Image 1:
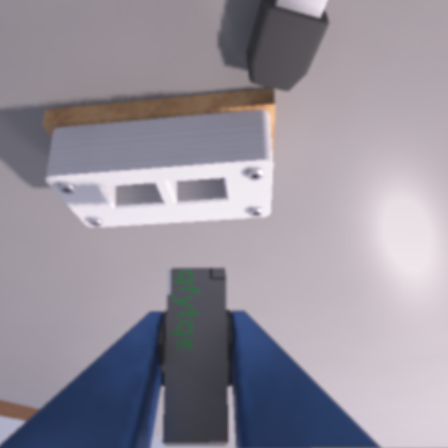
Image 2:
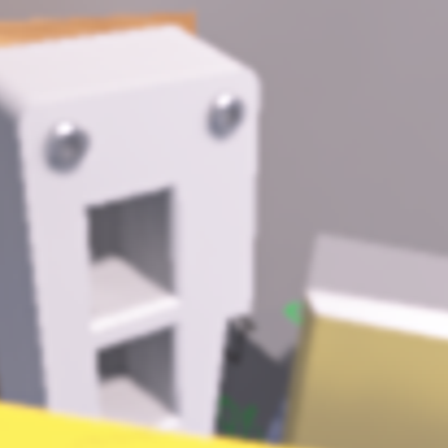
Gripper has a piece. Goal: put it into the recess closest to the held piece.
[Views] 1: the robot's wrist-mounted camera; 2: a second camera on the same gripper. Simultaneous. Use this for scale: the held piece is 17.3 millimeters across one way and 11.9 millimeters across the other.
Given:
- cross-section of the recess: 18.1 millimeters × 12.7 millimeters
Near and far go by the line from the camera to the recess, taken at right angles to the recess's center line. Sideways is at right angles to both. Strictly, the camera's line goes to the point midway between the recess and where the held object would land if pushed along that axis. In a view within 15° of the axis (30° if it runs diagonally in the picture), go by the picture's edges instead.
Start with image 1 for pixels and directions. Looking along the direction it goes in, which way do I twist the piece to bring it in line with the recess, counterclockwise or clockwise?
Twist it 6.3° counterclockwise.
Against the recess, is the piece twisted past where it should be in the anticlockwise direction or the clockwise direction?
clockwise
